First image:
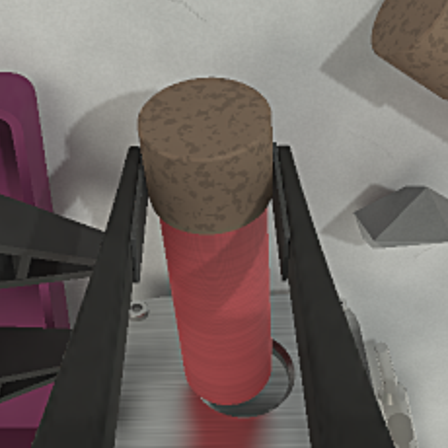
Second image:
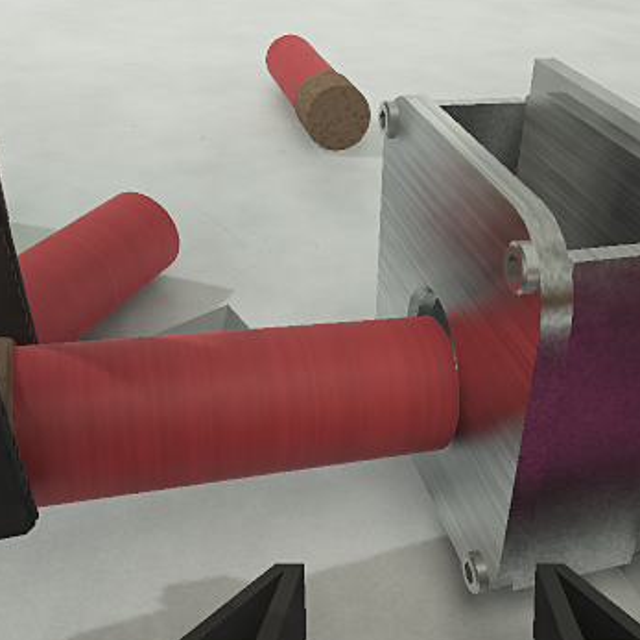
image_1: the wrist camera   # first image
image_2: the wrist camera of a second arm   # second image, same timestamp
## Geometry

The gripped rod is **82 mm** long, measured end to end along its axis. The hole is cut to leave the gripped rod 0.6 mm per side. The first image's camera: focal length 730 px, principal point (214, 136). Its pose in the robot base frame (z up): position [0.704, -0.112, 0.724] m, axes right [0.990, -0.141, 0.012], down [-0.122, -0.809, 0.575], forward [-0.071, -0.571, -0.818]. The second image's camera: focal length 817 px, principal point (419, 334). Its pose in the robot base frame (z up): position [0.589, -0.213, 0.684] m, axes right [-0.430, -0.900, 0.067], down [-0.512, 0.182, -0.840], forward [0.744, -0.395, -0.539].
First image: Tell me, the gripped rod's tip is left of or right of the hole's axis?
left
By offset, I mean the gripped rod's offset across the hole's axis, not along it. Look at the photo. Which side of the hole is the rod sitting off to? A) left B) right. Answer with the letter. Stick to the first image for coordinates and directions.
A
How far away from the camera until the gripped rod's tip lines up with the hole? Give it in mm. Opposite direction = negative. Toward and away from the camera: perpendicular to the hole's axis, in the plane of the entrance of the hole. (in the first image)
-1.3
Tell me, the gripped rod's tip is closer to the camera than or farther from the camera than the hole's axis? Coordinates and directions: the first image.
farther
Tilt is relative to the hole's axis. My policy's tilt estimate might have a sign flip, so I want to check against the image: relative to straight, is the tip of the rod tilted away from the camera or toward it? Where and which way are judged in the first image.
The tip is tilted away from the camera.
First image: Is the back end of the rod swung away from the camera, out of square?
No
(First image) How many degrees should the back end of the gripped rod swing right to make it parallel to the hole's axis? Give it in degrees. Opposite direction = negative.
3
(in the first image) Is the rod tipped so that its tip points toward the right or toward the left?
Its tip points toward the right.
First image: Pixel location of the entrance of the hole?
(243, 371)
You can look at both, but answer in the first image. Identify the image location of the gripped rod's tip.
(228, 364)
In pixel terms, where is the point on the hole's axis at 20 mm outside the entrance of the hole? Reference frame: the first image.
(243, 319)
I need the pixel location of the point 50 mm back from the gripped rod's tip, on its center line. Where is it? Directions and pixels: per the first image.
(215, 232)
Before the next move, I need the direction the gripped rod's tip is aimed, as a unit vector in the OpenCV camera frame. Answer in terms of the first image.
[0.07, 0.77, 0.64]
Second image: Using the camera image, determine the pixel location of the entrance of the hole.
(430, 362)
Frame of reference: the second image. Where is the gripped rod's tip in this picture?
(430, 382)
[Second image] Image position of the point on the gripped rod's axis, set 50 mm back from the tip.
(116, 416)
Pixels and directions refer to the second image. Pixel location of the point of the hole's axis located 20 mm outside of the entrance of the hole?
(316, 377)
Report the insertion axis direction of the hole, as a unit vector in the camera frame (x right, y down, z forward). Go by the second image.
[0.95, -0.12, 0.30]
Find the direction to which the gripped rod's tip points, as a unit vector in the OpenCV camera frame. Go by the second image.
[0.92, -0.08, 0.38]
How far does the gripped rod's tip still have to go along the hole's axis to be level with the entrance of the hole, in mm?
1.1 mm
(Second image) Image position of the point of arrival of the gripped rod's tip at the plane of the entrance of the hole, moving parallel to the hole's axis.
(436, 381)
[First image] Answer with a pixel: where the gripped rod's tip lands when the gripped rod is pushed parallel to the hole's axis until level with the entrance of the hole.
(228, 367)
